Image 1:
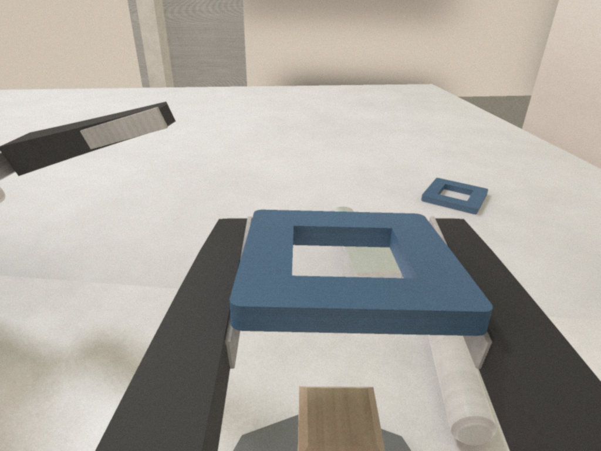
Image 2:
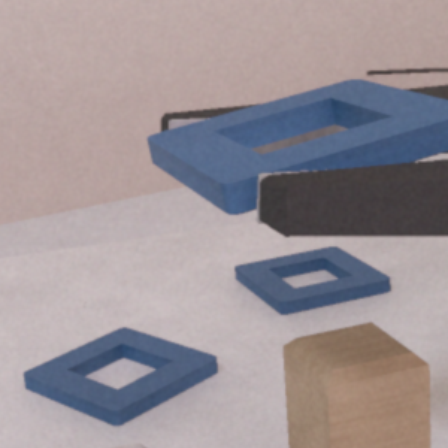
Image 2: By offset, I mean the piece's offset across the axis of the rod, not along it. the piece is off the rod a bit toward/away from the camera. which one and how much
toward, 3 mm
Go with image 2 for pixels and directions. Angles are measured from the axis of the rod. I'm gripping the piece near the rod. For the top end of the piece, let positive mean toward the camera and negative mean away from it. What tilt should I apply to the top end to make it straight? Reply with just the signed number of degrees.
-2
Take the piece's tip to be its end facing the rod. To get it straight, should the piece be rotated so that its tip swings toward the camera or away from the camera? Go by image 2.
Toward the camera
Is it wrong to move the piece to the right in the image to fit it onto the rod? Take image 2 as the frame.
No
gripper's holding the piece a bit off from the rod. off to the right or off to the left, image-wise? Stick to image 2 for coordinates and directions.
to the left
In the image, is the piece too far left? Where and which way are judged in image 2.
Yes
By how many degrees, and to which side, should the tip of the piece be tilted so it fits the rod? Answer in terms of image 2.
7° to the left
